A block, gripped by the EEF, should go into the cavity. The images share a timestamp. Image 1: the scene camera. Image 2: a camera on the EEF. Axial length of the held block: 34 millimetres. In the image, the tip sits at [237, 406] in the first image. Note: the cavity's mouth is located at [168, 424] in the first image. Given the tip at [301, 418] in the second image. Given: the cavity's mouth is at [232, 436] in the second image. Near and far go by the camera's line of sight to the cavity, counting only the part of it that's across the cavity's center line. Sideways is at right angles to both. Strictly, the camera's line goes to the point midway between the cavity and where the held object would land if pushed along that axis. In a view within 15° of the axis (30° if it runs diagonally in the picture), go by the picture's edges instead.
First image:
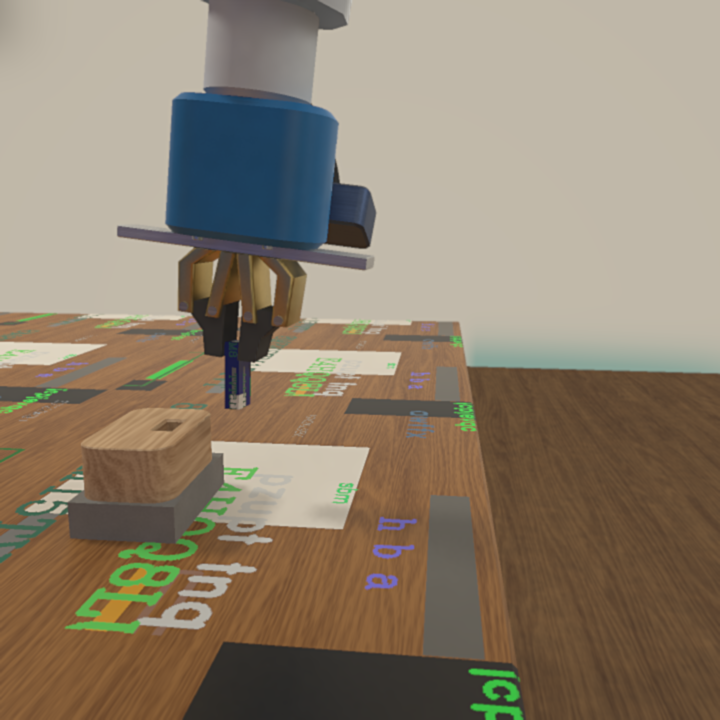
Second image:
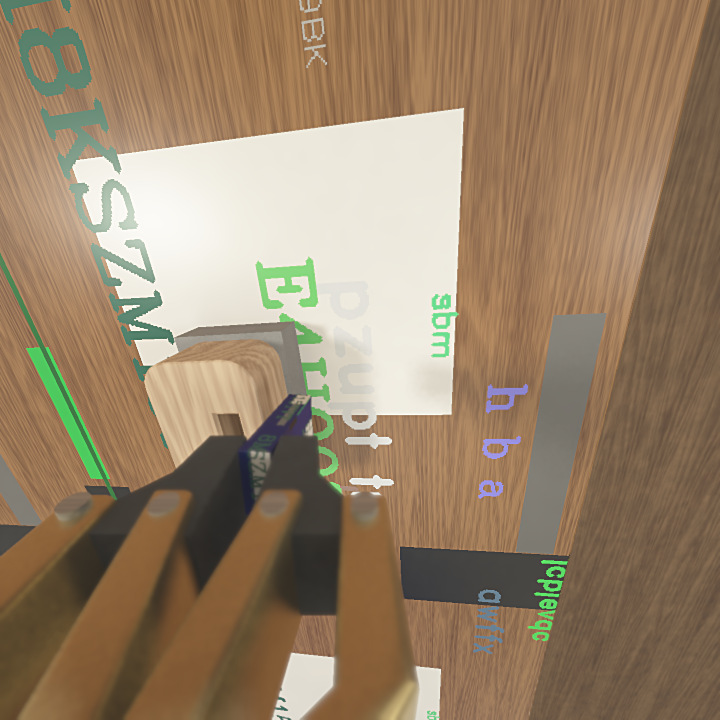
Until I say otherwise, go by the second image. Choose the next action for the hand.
Tilt the block's rear end 4° right and 4° to the far side, pivoting on its tip. Turn it 5° counterclockwise, as seen from its rear end. Shift the block 16.5 mm left and 30.3 mm to the far side. Then slide it straight in.
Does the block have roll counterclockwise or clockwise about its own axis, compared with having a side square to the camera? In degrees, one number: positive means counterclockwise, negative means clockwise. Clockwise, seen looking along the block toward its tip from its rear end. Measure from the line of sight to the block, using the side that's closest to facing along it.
+33
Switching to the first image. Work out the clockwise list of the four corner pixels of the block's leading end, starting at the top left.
[224, 409], [237, 403], [250, 404], [238, 409]
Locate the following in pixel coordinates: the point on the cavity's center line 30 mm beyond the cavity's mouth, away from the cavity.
[165, 366]
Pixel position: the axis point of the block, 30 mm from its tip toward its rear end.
[238, 348]
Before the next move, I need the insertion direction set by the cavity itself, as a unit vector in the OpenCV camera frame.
[-0.01, 0.98, 0.19]
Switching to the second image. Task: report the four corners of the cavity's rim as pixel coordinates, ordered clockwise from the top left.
[215, 415], [237, 415], [248, 456], [227, 456]
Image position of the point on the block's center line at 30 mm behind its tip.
[263, 475]
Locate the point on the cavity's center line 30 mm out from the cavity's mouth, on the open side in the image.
[180, 496]
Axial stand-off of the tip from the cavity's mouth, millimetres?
7.3 mm
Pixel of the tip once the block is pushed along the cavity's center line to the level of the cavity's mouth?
[307, 407]
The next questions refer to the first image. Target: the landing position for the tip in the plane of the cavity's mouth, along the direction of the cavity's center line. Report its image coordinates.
[238, 420]
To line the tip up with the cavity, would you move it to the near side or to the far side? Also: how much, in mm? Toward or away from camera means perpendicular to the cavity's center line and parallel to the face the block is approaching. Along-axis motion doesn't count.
near side, 1.1 mm
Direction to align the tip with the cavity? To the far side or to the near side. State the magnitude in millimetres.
near side, 1.1 mm
